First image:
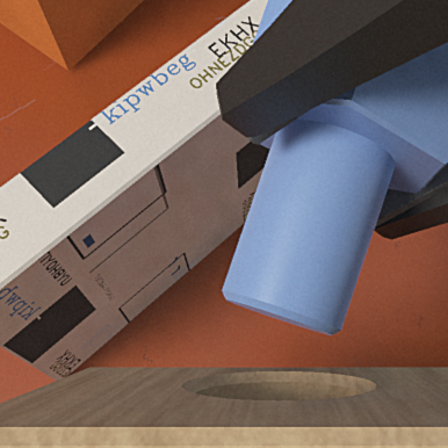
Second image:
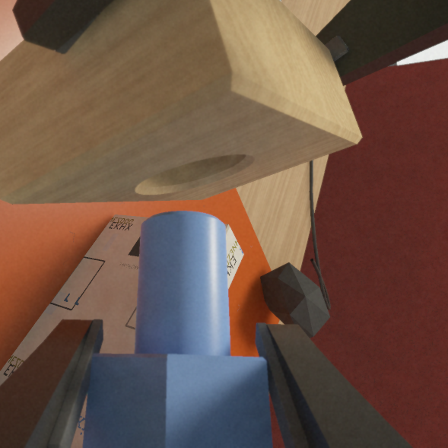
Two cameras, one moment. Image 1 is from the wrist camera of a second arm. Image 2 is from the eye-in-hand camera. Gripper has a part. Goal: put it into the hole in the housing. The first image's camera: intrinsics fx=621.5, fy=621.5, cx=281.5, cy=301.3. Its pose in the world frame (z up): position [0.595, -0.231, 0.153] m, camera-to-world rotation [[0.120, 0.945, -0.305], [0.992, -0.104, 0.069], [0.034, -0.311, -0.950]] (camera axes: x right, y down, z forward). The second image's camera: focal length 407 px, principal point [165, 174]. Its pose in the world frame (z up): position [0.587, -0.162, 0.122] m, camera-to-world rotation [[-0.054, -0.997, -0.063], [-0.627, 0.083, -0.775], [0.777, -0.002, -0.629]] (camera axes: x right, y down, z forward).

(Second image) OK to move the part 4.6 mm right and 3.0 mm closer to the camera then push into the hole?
No. Tilt the part's rear end 13.8 deg right and 13.4 deg farther from the camera, pivoting on its tip. Then make that move, and slide it straight in.
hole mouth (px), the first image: [279, 383]
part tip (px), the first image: [279, 317]
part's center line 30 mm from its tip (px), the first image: [348, 109]
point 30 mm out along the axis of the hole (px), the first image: [279, 143]
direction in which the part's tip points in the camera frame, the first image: [-0.32, 0.95, -0.06]
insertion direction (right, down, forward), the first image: [0.00, 1.00, 0.02]
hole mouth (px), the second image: [194, 176]
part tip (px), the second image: [182, 223]
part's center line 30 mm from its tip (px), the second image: [181, 393]
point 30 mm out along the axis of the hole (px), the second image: [237, 333]
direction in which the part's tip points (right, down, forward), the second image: [0.02, -0.91, 0.42]
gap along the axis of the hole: 8.0 mm
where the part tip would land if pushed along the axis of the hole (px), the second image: [173, 185]
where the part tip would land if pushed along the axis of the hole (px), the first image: [279, 377]
